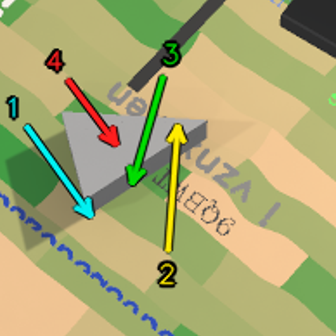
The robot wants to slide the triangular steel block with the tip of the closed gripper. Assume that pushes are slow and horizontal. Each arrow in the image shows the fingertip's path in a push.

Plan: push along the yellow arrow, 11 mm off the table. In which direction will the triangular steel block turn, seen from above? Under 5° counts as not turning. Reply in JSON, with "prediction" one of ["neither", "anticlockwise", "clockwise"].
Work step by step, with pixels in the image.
The push goes from [168, 249] to [177, 126].
In the image, it goes mostly up.
The center of mass is at [119, 152].
The push's line passes right of the center of mass.
Pushing up, right of the center of mass, turns it counterclockwise.
Answer: {"prediction": "anticlockwise"}
